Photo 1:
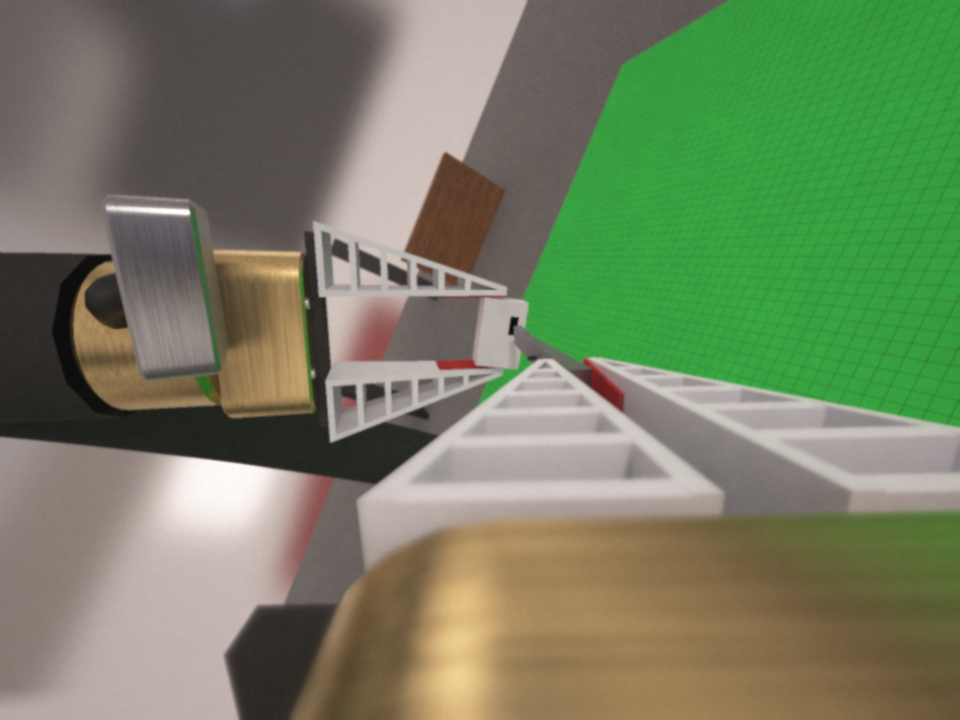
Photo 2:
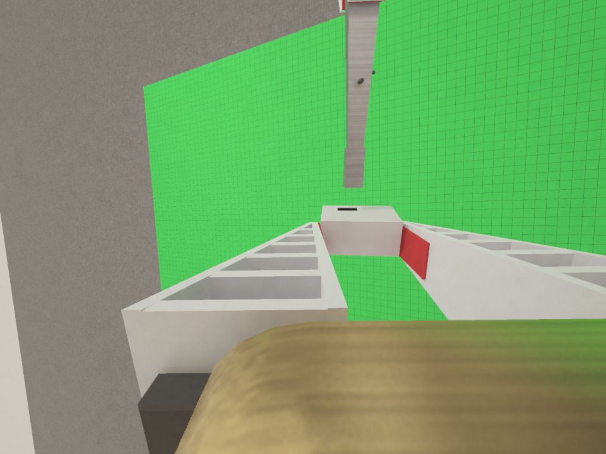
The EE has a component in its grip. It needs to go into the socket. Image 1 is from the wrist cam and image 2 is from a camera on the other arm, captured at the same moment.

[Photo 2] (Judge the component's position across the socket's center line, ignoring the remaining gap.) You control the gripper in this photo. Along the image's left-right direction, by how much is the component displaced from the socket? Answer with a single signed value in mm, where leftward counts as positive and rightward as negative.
-2 mm
